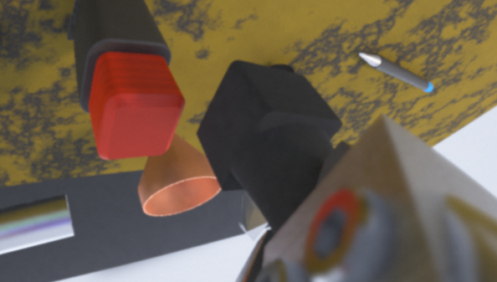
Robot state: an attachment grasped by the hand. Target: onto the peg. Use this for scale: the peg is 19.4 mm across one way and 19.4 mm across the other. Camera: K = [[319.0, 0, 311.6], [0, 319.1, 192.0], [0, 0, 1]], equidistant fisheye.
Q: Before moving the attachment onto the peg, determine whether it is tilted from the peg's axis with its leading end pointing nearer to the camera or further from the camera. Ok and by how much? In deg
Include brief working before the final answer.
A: If it were straight, the attachment would be seen about 51° from end-on
It's seen about 48° from end-on
Its rear end leans 51 - 48 = 3° nearer to the camera, so its leading end points further from the camera
Final answer: Further, 3°
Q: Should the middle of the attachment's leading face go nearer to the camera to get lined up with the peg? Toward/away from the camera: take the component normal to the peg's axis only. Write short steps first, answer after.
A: Leading end at (251,104), peg at (142,133)
Gap along the axis ≈ 0.9 mm
Pushed straight on, it lands at (249,102)
Its miss has a component of 26.2 px further from the camera
Scale that way ≈ 2.74 px/mm
Offset = 26.2 / 2.74 = 9.6 mm
Final answer: Yes
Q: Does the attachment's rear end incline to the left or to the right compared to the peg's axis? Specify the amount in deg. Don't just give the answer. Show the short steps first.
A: Leading end at (251,104)
20 mm back along its center line: (287,161)
If it were straight, that would be at (291,160)
The difference has a component of 4.4 px to the left
At about 4.4 px/mm, that's 4.4 / 4.4 = 1.0 mm
Its rear end leans asin(1.0 / 20) = 3° that way, so its leading end points to the right
Final answer: Left, 3°
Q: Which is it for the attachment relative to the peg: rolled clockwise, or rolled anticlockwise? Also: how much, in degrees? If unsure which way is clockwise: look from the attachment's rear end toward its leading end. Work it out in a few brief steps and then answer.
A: Across its leading end, its midline runs from (232,137) to (273,67)
Matched to the peg, that would run from (232,137) to (272,67)
So it's rolled about 1° clockwise
Final answer: Clockwise, 1°
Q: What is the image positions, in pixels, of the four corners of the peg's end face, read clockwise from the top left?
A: (116,107), (181,107), (164,154), (106,160)
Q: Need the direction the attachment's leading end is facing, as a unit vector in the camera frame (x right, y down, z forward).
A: [-0.50, -0.78, 0.38]
